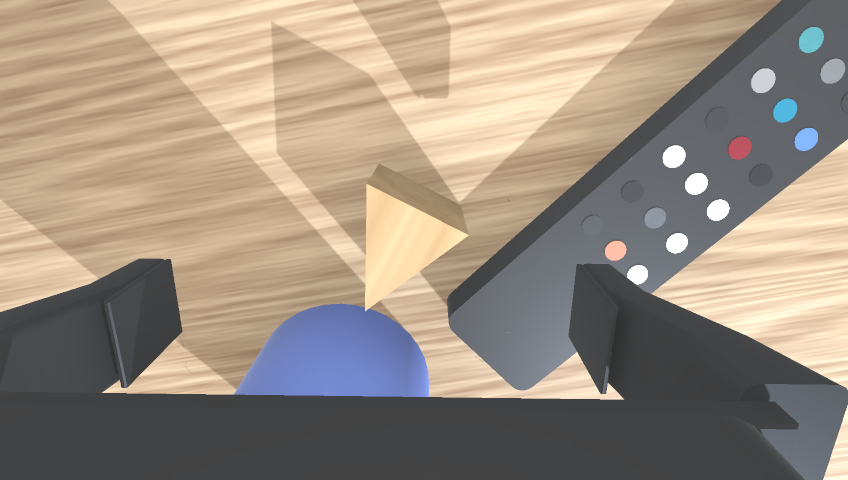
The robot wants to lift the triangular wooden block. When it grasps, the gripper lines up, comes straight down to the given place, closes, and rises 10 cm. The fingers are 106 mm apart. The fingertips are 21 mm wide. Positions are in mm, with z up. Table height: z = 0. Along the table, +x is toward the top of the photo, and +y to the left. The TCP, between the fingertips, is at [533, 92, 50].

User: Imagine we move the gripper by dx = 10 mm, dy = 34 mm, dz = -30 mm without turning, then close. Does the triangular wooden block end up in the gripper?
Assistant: No.

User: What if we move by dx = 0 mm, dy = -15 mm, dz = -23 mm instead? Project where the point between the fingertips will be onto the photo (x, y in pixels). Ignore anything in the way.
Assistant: [428, 268]

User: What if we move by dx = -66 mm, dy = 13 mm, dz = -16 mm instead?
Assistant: [348, 456]
